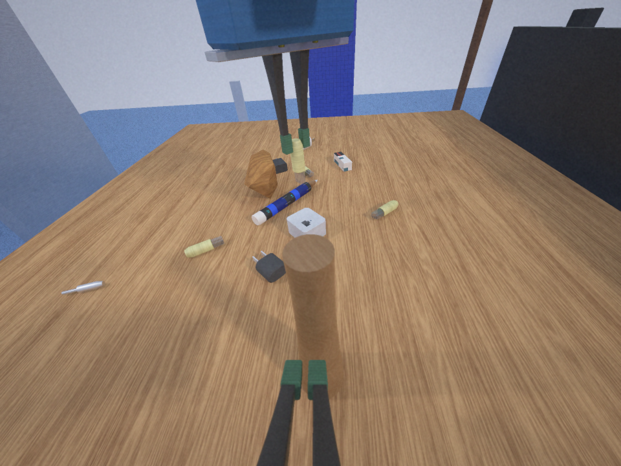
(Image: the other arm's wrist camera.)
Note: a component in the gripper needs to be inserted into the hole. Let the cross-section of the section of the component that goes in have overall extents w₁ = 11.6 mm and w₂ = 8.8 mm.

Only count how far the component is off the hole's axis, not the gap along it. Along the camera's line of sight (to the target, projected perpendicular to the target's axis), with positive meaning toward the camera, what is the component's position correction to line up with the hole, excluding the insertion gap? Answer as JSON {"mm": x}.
{"mm": 4}

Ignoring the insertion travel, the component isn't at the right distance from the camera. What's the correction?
Bring it closer to the camera.

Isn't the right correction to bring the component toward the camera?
Yes
